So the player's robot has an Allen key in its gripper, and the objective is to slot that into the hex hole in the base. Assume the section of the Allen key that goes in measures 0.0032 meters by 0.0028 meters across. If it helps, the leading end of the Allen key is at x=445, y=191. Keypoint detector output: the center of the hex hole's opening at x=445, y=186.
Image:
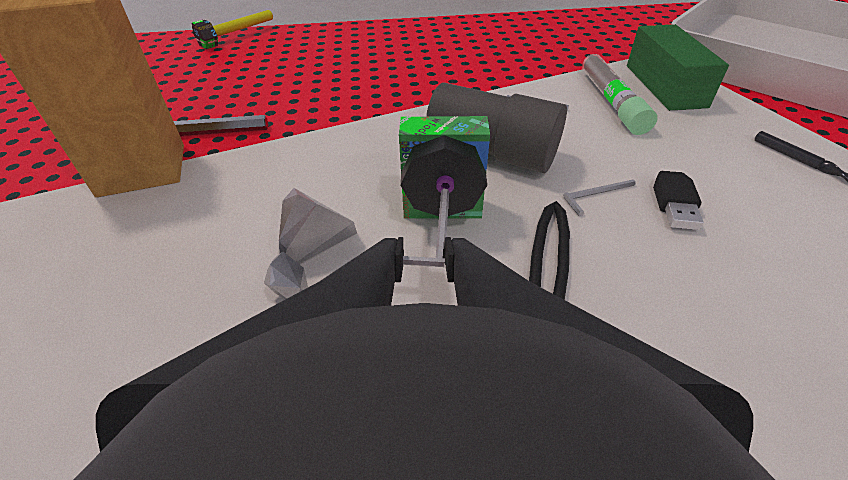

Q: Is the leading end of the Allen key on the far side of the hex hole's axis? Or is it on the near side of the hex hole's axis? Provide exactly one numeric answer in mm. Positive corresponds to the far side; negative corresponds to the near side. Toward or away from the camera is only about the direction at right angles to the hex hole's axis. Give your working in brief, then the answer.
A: Leading end at x=445, y=191, hex hole at x=445, y=186
Gap along the axis ≈ 2.1 mm
Pushed straight in, it lands at x=445, y=187
Its miss has a component of 1.0 px to the far side
Scale that way ≈ 2.03 px/mm
Offset = 1.0 / 2.03 = 0.5 mm
Final answer: 0.5
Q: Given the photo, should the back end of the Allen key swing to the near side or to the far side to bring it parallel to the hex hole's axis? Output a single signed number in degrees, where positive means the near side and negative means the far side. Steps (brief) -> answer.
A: If it were straight, the Allen key would be seen about 39° from end-on
It's seen about 42° from end-on
Its back end leans 42 - 39 = 3° to the far side, so its leading end points to the near side
Final answer: 3
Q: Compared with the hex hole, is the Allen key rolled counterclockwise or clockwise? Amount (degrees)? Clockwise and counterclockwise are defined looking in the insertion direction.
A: Hard to tell from this view: somewhere between 19° clockwise and 18° counterclockwise. A closer look or another angle would help.
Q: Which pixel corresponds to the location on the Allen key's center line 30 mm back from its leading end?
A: x=440, y=250
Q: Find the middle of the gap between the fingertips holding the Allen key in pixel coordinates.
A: x=424, y=249
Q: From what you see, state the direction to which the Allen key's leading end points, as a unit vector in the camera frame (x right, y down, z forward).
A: [0.08, -0.74, 0.67]
